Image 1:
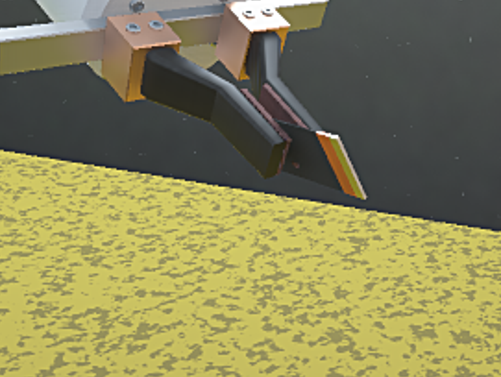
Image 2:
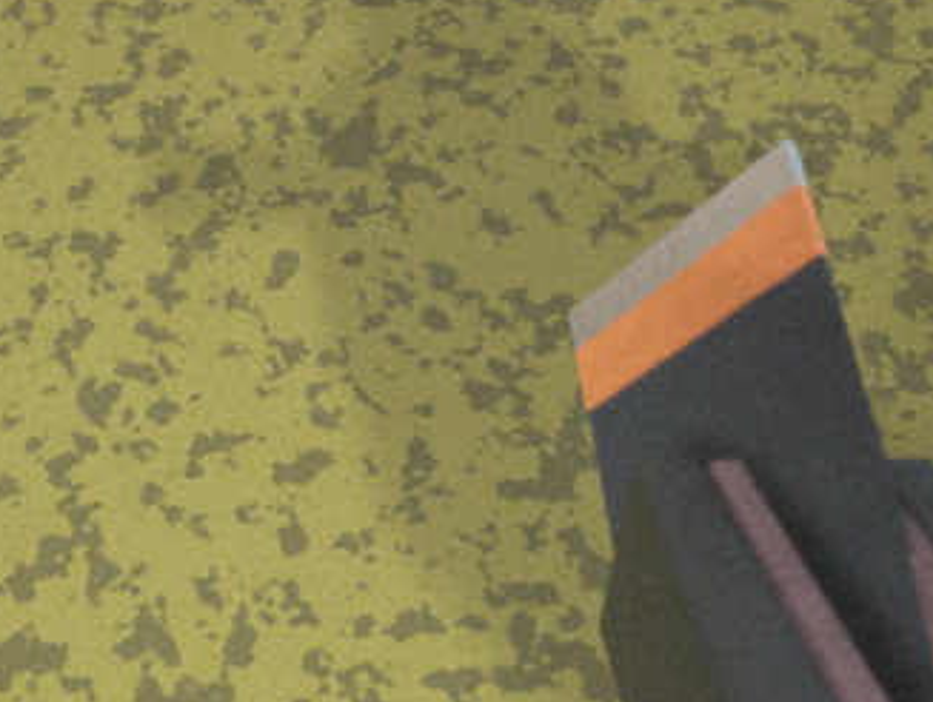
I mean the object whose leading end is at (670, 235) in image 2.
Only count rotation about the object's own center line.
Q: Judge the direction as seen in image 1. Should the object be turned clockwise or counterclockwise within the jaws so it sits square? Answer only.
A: Clockwise

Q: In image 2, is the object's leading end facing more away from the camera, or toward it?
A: Away

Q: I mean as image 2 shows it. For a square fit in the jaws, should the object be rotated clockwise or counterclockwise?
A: Counterclockwise

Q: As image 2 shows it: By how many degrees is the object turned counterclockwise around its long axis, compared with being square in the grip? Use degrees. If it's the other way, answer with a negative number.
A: -23

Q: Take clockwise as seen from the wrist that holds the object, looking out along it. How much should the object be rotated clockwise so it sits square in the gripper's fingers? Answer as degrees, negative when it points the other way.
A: -23
